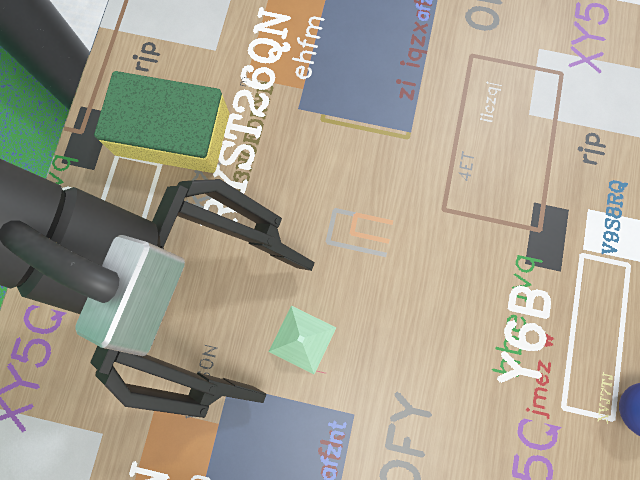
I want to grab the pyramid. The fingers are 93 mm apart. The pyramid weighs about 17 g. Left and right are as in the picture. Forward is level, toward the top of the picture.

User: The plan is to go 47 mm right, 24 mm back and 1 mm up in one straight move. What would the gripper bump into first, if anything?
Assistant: Nothing
